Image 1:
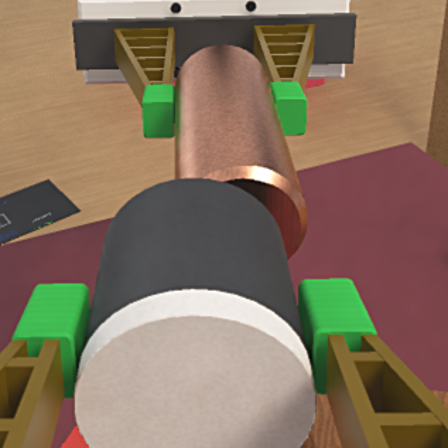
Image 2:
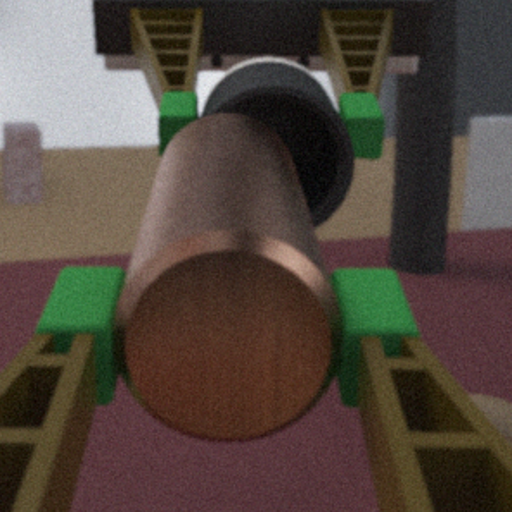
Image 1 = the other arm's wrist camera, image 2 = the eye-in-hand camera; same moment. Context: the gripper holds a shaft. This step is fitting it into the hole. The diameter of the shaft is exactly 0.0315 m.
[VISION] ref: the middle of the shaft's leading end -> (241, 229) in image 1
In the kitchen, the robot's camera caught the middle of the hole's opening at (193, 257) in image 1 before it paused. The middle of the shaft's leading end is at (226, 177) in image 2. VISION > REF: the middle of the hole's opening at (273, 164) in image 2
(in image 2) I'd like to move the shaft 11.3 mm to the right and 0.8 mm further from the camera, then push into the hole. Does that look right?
Yes. It's already straight, so go ahead.

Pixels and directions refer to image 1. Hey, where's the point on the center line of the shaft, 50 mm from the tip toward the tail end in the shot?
(227, 133)

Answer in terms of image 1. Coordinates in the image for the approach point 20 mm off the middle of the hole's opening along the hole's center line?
(192, 210)

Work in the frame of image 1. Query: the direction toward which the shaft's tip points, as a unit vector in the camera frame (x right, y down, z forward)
[0.01, 0.48, -0.88]

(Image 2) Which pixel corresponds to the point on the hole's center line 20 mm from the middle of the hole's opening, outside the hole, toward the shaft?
(277, 190)

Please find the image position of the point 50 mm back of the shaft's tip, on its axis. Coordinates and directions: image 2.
(227, 253)

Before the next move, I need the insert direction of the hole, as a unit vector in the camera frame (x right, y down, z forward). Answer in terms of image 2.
[0.01, -0.24, 0.97]

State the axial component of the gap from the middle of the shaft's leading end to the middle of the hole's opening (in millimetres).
10.9 mm

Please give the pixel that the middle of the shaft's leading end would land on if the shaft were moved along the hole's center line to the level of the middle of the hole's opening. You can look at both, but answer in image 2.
(227, 164)

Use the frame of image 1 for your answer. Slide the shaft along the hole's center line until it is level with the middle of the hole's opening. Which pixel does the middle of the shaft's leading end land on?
(245, 256)

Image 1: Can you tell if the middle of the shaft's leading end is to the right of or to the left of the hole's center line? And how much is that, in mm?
right, 11.3 mm
